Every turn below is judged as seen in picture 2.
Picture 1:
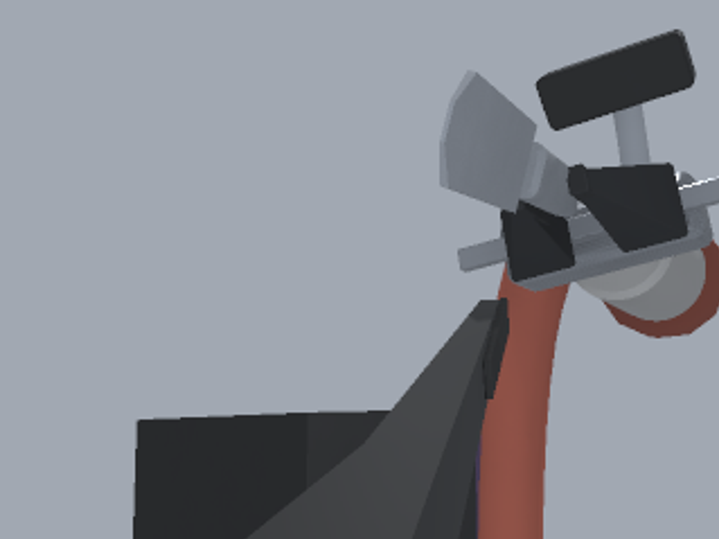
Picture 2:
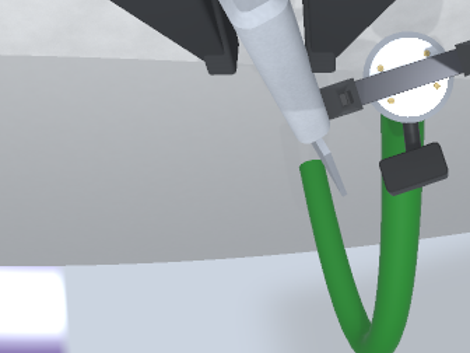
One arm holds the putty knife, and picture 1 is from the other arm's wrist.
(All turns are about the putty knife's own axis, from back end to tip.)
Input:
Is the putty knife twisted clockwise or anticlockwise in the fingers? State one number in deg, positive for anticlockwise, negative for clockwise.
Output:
28
